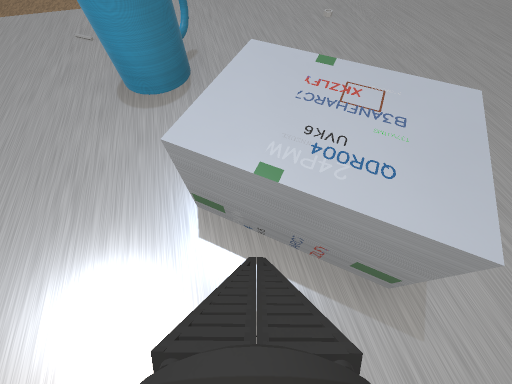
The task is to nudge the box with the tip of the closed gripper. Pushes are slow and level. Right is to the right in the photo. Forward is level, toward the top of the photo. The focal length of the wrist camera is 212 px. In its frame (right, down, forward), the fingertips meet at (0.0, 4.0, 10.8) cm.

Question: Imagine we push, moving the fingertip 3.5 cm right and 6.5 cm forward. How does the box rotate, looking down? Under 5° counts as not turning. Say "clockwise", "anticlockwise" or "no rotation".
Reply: no rotation

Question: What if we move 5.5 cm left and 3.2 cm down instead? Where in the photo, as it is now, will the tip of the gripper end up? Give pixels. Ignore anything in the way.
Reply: (170, 279)

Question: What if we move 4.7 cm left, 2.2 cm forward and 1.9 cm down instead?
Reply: (183, 239)
